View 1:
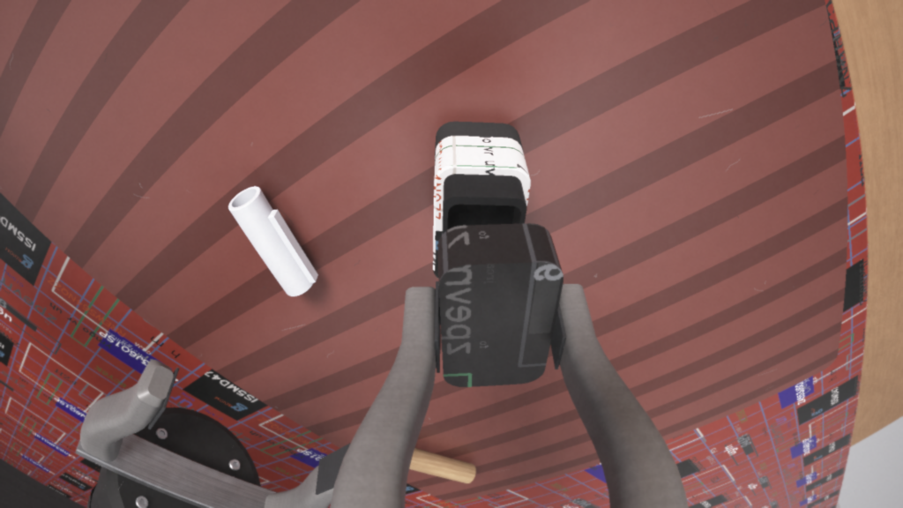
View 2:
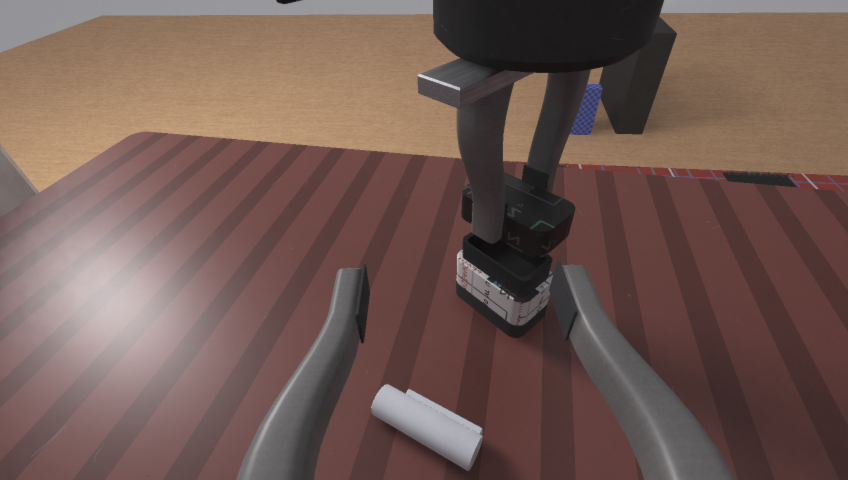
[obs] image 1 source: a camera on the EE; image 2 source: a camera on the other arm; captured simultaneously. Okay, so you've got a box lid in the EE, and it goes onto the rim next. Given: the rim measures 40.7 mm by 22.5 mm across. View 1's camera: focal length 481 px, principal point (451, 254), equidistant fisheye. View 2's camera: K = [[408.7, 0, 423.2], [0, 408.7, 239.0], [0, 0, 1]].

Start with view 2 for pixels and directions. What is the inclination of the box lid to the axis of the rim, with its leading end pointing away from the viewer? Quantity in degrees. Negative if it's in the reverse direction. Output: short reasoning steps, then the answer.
Leading end at (513, 223)
10 mm back along its center line: (515, 205)
If it were straight, that would be at (515, 206)
The difference has a component of 0.5 px away from the viewer
At about 1.34 px/mm, that's 0.5 / 1.34 = 0.4 mm
Its rear end leans asin(0.4 / 10) = 2° that way, so its leading end points toward the viewer
So: -2
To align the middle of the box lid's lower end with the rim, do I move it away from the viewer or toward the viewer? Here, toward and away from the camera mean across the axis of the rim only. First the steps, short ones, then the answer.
View 2: leading end at (513, 223), rim at (506, 248)
View 1: leading end at (492, 293), rim at (480, 255)
Let g be the gap along the axis, d the offset away from view 2's camera, and s the offset to the right in view 2
s ≈ 1.6 mm
In view 2 it looks 12.0 mm out along the axis: 0.74 g + 0.68 d = 12.0
In view 1 it looks 10.2 mm out along the axis: 0.67 g - 0.34 d + 0.66 s = 10.2
Solving: g = 14.6 mm, d = 1.8 mm
So: toward
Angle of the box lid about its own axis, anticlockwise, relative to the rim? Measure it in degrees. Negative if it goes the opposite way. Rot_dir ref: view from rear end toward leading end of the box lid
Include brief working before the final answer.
Across its leading end, its midline runs from (474, 203) to (556, 246)
Matched to the rim, that would run from (476, 202) to (555, 247)
So it's rolled about 3° anticlockwise
So: 3
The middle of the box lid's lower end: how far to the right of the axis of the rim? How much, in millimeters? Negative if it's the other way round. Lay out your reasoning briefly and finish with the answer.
Leading end at (513, 223), rim at (506, 248)
Gap along the axis ≈ 14.6 mm
Pushed straight on, it lands at (509, 246)
Its miss has a component of 3.4 px to the right
Scale that way ≈ 2.1 px/mm
Offset = 3.4 / 2.1 = 1.6 mm
So: 1.6
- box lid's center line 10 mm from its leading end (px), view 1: (496, 321)
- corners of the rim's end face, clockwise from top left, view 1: (443, 196), (528, 198), (510, 304), (440, 302)
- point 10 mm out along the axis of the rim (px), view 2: (508, 233)
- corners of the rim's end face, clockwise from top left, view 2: (459, 239), (490, 219), (555, 258), (525, 283)
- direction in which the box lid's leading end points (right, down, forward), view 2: [0.02, 0.77, 0.64]
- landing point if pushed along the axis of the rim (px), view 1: (488, 256)
